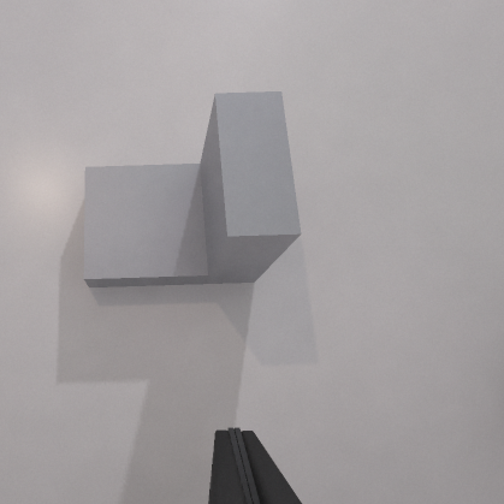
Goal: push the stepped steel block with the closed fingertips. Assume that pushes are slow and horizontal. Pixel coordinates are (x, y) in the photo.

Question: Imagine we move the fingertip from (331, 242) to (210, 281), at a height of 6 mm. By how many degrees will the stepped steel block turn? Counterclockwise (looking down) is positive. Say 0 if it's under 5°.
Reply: -40
